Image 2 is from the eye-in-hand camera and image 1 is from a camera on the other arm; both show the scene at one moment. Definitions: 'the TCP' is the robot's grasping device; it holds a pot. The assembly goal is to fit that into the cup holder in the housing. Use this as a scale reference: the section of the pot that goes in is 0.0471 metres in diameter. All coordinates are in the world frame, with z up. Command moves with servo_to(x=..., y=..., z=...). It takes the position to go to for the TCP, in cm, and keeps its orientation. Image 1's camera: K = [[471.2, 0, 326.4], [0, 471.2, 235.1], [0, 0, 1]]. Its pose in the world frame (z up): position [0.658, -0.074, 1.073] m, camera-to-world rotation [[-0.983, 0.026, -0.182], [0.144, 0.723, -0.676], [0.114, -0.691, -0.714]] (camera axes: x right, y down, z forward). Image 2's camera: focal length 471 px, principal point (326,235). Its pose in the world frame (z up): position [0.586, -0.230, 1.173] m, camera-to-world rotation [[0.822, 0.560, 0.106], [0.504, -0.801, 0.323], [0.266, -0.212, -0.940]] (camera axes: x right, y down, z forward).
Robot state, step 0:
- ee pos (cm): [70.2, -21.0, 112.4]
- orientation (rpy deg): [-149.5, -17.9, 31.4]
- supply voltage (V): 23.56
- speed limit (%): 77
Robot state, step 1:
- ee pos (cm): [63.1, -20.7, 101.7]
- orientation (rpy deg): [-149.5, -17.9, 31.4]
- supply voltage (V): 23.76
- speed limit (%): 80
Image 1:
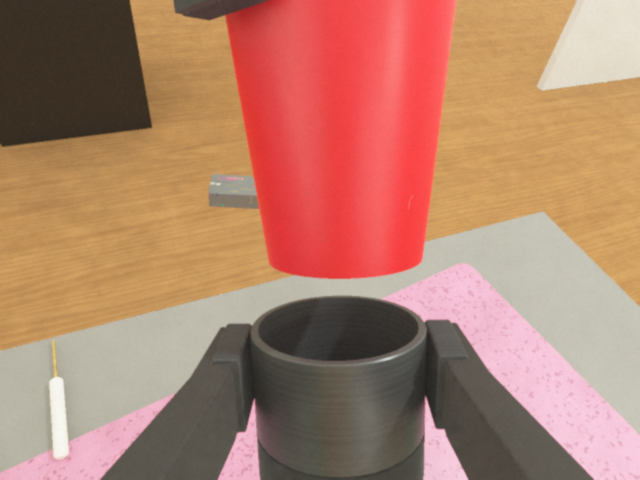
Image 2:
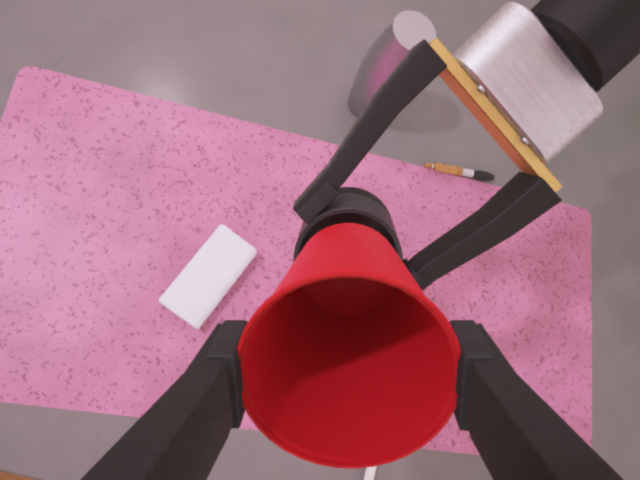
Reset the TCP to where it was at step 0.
servo_to(x=70.2, y=-21.0, z=112.4)
